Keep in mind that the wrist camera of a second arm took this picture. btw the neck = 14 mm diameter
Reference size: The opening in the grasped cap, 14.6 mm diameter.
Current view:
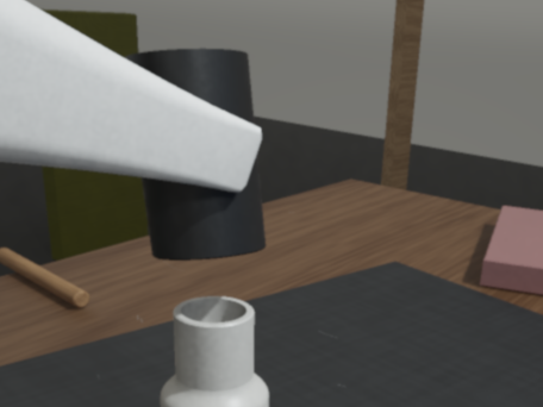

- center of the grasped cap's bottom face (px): [210, 251]
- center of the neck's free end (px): [214, 310]
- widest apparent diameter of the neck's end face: 81 px
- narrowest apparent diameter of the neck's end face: 30 px
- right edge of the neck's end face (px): [253, 310]
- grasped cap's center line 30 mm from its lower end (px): [188, 67]
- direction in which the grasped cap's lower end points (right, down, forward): [0.05, 0.96, 0.27]
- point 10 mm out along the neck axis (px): [213, 256]
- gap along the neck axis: 10 mm
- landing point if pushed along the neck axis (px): [210, 305]
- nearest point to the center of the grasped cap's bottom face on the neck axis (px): [213, 255]
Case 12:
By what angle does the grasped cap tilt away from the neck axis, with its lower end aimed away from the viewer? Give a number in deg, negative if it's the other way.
-10.7
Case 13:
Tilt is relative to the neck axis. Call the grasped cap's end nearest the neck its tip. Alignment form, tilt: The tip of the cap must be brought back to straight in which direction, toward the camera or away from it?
The tip must be brought back 10.7° away from the camera.
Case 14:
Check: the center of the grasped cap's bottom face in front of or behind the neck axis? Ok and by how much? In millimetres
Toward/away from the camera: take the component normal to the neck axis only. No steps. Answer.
behind, 2 mm
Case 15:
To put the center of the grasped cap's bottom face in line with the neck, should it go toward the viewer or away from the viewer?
toward
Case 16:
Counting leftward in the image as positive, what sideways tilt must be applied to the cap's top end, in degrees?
-5.5°
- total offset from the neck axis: 2 mm
